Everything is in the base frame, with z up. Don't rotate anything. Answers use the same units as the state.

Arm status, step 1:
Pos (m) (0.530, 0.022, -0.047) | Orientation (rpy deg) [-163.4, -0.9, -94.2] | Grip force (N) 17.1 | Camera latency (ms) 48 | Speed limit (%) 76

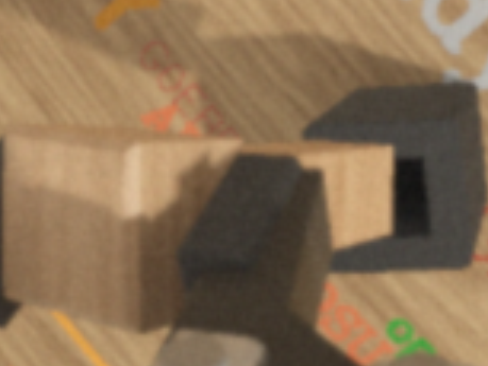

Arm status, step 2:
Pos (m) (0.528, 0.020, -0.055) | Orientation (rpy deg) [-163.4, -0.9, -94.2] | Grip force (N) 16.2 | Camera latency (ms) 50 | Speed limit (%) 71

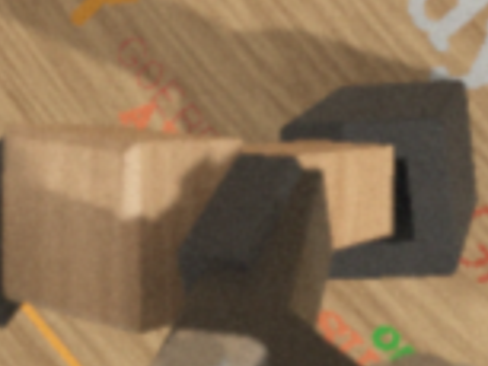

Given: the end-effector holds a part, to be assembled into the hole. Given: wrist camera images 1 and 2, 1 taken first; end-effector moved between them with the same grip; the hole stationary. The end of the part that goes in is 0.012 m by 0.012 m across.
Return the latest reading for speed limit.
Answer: 71%
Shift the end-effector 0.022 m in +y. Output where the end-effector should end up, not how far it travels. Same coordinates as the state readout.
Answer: (0.528, 0.042, -0.055)
